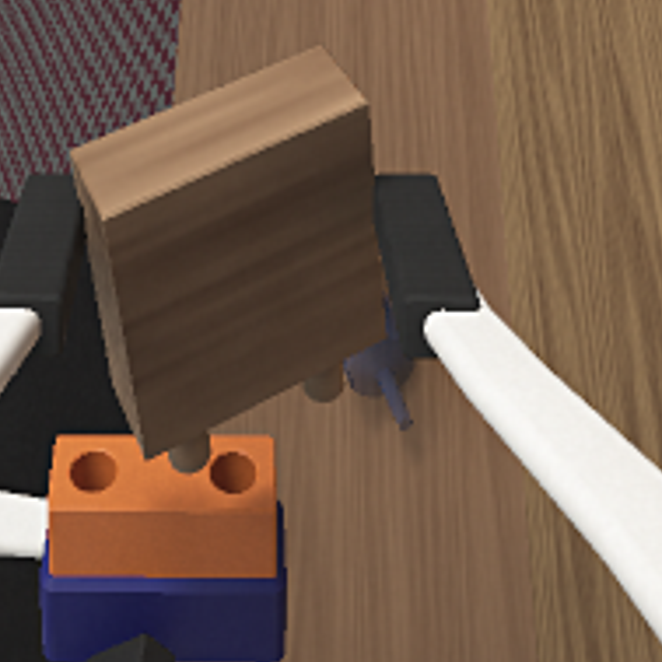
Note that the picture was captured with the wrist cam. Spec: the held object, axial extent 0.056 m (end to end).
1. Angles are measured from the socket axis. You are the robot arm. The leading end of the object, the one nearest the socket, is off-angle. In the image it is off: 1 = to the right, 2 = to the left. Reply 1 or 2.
1
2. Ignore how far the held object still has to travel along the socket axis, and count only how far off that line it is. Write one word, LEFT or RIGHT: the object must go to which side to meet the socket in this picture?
LEFT
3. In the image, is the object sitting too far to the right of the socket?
Yes
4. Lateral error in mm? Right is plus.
14.1 mm
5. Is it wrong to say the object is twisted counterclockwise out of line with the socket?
No
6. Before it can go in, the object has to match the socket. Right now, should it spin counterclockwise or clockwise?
clockwise
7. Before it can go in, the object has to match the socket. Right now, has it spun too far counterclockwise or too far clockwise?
counterclockwise
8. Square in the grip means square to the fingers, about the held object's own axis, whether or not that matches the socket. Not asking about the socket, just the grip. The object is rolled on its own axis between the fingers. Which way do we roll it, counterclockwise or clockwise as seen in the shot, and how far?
Clockwise, 25°
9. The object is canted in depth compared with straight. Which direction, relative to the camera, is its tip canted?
Away from the camera
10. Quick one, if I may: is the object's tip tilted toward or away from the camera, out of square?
Away
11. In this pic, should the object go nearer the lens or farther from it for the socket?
Farther
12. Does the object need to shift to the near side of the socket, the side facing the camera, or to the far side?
far
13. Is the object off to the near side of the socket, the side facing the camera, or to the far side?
near
